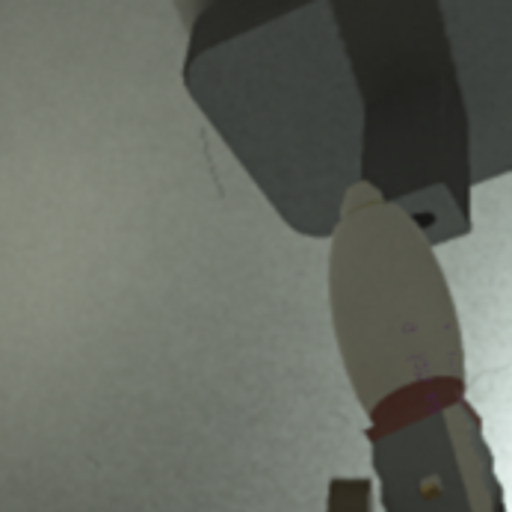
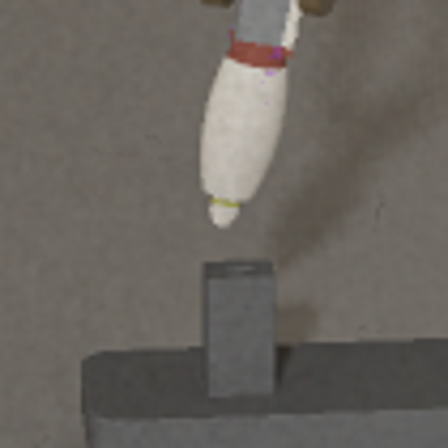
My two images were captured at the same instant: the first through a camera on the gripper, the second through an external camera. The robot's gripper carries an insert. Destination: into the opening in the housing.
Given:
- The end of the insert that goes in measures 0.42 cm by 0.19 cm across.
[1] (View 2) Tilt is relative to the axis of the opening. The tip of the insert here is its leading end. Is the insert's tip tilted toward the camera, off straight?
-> No.
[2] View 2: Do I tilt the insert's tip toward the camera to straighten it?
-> Yes.
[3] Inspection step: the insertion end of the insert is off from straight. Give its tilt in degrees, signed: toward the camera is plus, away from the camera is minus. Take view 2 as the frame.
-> -8°
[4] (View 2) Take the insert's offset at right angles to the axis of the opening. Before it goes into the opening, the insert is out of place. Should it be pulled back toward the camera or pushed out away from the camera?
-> Pulled back
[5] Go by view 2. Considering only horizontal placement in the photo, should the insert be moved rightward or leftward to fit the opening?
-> It should be moved rightward.
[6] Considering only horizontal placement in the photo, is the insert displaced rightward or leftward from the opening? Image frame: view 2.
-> It's displaced leftward.
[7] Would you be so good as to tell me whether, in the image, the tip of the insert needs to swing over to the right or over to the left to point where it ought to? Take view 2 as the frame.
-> It needs to swing 11° over to the right.
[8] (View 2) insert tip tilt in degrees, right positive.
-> -11
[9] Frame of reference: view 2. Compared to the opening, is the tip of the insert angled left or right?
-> Left.
